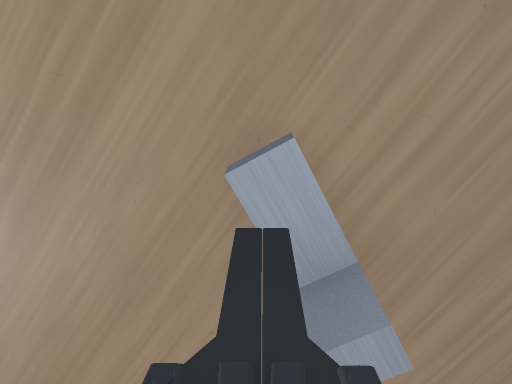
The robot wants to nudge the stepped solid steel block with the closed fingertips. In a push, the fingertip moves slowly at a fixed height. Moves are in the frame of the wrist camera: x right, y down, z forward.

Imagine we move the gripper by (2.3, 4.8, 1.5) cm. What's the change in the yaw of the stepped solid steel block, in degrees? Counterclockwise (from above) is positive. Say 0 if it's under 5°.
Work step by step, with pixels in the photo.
The push goes from (262, 244) to (322, 362).
In the photo, it goes mostly down.
The center of mass is at (318, 267). Projected to the push's height, it's at (330, 306).
The push's line passes left of the center of mass.
Pushing down, left of the center of mass, turns it counterclockwise.
Answer: 17
